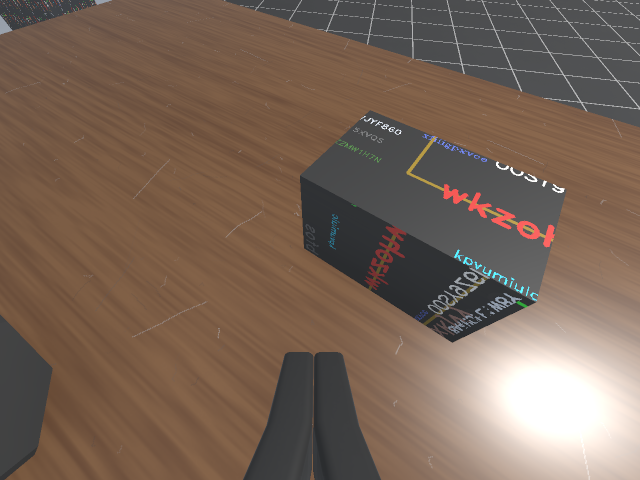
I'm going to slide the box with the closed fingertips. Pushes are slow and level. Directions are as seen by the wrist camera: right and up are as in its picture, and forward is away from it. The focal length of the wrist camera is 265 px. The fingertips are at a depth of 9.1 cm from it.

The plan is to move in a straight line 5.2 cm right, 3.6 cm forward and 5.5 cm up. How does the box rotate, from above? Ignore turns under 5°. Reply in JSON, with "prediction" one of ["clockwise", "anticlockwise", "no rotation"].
{"prediction": "anticlockwise"}
